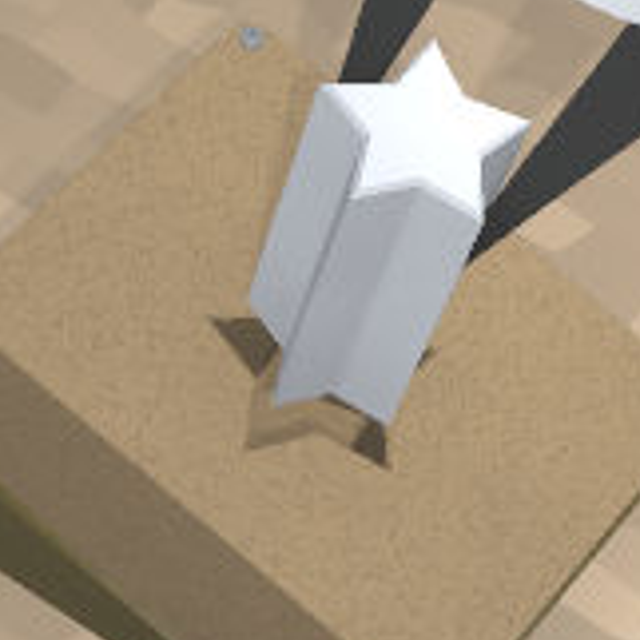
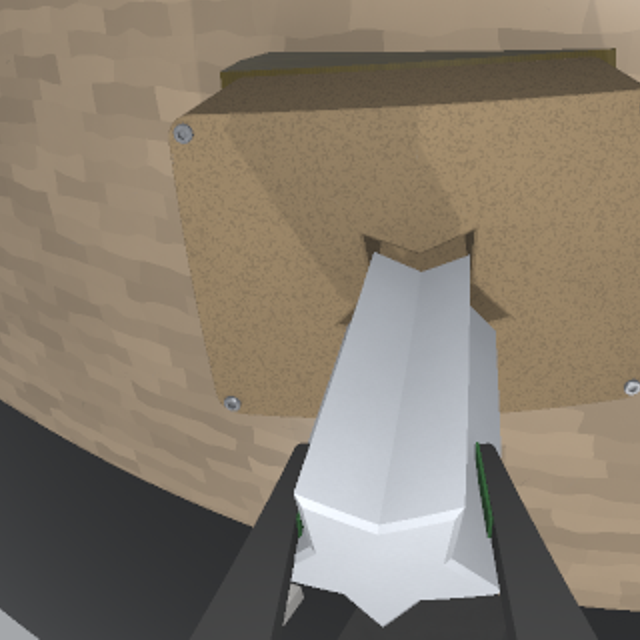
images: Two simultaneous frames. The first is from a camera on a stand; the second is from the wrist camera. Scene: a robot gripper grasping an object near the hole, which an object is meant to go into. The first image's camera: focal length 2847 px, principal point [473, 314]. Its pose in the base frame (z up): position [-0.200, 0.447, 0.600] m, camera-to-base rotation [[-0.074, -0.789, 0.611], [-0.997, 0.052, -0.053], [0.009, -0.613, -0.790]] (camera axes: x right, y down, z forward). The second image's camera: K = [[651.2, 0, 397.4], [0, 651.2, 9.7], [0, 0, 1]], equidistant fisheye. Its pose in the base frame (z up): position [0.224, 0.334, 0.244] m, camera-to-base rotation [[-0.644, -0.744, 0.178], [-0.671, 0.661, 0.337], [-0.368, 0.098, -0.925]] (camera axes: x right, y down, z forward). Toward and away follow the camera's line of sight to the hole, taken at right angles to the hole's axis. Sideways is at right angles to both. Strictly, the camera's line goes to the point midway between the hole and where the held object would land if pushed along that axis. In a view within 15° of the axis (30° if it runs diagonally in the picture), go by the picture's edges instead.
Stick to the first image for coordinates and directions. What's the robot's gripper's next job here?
Swing the object's back end 3° right, pivoting on its tip. Roll it 3° counterclockwise, as seen from its back end. Move the object 2 mm closer to the camera. Then push it straight in.
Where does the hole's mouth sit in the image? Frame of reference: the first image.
[322, 368]
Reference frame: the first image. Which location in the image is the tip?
[336, 346]
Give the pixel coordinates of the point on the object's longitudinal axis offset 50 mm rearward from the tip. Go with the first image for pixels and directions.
[380, 238]
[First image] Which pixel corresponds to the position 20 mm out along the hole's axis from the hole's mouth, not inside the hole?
[343, 330]
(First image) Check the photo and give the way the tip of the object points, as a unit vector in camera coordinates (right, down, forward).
[-0.23, 0.46, 0.86]
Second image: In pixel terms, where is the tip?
[421, 307]
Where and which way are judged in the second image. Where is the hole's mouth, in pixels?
[422, 300]
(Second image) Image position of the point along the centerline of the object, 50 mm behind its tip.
[405, 417]
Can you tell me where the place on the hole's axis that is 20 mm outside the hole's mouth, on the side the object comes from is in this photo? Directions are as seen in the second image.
[422, 335]
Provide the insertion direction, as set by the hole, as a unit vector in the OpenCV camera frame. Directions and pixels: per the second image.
[0.05, -0.08, 1.00]
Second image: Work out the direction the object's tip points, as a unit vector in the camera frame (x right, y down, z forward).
[0.10, -0.09, 0.99]
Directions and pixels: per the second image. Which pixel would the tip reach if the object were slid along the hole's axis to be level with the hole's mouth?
[422, 293]
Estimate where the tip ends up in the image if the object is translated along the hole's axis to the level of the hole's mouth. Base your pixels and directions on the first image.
[328, 361]
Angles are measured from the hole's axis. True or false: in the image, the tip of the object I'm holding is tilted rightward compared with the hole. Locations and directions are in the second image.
True
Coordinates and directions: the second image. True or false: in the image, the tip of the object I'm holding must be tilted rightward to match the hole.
False
